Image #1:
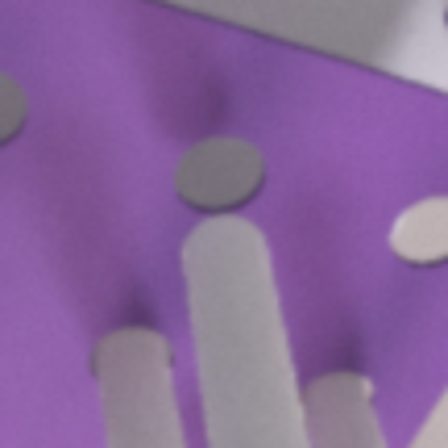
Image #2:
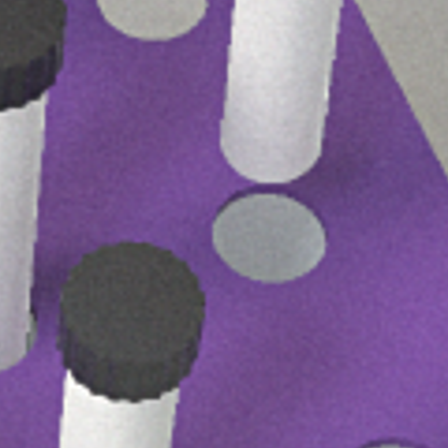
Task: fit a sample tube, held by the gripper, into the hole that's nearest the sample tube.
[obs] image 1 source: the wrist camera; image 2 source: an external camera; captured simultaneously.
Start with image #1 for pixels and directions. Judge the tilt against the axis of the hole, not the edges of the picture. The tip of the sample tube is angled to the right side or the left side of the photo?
It is angled to the right side.
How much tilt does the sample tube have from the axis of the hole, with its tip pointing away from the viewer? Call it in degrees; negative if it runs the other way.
1.4
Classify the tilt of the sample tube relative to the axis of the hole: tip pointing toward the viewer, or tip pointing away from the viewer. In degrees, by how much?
away, 1.4°
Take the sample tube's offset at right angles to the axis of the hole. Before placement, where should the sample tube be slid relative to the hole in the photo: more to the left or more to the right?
It should be slid more to the right.
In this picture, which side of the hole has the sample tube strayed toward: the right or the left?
It has strayed toward the left.
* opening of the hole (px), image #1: (220, 176)
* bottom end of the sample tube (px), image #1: (223, 246)
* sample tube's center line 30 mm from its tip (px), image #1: (255, 422)
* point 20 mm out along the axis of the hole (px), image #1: (246, 275)
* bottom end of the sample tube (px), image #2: (270, 147)
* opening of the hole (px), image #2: (269, 232)
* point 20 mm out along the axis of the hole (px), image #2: (290, 122)
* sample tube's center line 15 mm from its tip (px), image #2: (281, 53)
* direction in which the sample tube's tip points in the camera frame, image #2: [0.03, 0.51, 0.86]
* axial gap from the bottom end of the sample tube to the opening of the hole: 14 mm
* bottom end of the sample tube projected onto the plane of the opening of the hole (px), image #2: (256, 223)
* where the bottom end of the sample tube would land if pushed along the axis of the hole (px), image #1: (206, 179)
